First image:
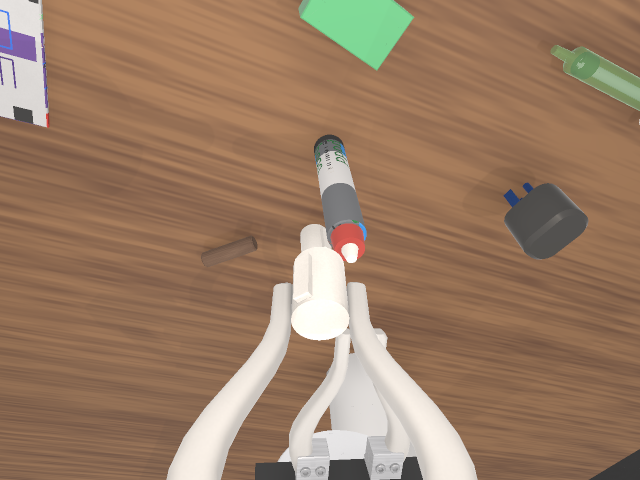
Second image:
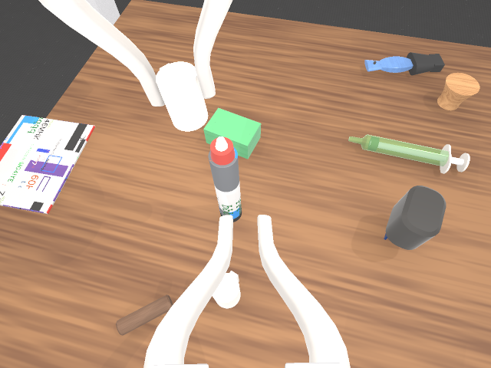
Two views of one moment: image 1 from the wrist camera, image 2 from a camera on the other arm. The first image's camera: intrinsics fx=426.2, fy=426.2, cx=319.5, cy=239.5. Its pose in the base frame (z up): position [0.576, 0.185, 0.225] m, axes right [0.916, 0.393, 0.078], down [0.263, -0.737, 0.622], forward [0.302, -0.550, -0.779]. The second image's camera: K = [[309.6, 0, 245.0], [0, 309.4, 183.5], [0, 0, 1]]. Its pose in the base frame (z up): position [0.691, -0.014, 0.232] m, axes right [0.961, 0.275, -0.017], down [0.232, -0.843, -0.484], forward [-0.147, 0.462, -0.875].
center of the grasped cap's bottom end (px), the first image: [318, 266]
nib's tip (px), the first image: [351, 259]
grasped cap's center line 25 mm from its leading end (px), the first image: [320, 313]
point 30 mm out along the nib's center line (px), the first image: [362, 312]
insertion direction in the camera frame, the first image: [-0.08, -0.62, 0.78]
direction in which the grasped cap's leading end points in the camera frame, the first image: [-0.02, -0.58, 0.81]
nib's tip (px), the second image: [220, 139]
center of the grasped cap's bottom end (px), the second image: [190, 118]
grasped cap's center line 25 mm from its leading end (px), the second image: [178, 81]
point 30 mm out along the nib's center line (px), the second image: [215, 102]
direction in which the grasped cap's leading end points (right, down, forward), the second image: [0.08, 0.52, 0.85]
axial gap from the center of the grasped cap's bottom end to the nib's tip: 12.1 mm
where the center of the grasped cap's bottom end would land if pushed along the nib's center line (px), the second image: [194, 132]
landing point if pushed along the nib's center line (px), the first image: [316, 246]
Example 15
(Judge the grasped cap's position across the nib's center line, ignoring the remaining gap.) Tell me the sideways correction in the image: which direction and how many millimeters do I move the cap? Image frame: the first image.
Right, 13.6 mm
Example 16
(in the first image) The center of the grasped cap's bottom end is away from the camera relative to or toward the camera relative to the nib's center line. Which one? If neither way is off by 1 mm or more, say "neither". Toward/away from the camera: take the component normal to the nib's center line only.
toward
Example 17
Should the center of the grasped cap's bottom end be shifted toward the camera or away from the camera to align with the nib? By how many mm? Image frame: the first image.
away, 9.7 mm
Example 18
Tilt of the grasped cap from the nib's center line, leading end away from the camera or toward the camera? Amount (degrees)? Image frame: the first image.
away, 3°
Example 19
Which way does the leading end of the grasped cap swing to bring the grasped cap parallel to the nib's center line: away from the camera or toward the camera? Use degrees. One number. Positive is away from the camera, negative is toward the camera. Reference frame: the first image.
-3
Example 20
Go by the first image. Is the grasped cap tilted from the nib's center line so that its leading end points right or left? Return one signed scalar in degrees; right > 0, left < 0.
+3
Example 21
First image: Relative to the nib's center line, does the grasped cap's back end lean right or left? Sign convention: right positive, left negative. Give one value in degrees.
-3
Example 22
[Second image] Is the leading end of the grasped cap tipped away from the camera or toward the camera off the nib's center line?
toward
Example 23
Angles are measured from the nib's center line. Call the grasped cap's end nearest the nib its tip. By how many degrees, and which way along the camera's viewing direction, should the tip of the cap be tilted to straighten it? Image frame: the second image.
3° away from the camera
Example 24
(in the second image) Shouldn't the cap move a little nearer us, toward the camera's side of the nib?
Yes
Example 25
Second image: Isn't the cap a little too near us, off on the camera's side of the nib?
No
